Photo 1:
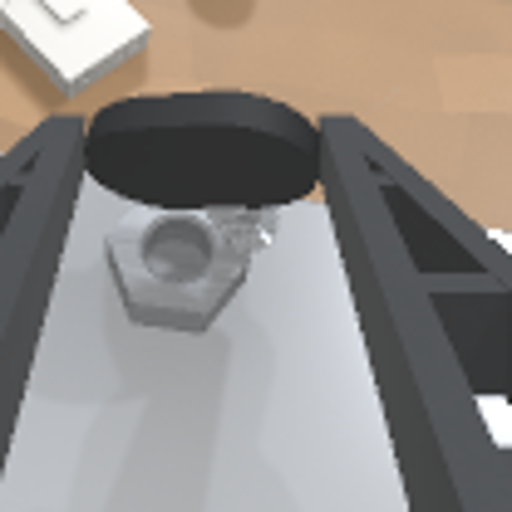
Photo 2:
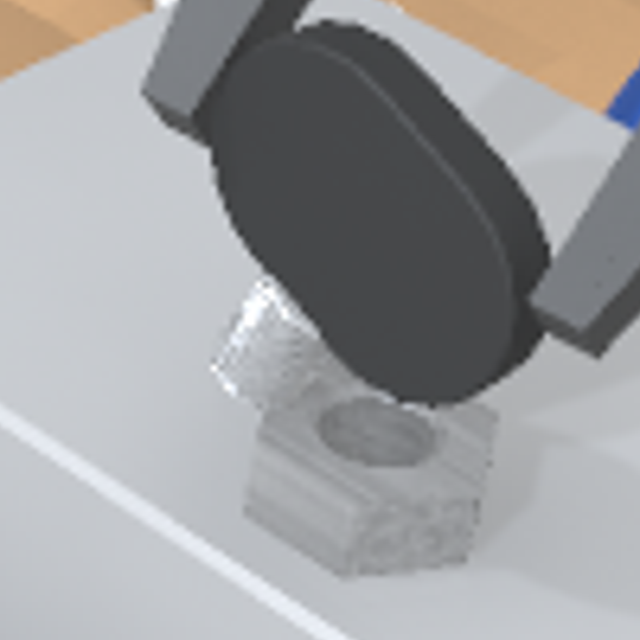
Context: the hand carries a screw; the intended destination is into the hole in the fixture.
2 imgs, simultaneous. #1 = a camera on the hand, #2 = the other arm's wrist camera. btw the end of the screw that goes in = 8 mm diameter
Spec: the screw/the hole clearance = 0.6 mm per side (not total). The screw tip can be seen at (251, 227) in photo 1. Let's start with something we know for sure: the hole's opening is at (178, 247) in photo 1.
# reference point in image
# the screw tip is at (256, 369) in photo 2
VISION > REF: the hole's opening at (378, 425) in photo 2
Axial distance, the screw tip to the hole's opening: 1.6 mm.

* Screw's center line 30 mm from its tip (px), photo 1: (174, 113)
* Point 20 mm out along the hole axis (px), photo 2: (419, 207)
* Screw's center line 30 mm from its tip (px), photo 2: (437, 135)
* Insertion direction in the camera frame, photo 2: [-0.06, 0.79, 0.61]
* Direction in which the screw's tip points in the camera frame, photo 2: [-0.34, 0.52, 0.78]
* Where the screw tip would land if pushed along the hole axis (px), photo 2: (253, 386)
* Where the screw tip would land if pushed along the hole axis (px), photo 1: (250, 232)
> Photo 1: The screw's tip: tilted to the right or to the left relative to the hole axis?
Right
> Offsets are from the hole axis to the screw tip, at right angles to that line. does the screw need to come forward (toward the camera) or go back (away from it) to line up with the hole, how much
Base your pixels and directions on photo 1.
forward, 4 mm
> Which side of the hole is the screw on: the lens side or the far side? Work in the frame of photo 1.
the far side
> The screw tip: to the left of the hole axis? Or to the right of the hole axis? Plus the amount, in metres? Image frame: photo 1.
Right, 0.009 m
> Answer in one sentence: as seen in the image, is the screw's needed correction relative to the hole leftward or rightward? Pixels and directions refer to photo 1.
Its needed correction is leftward.
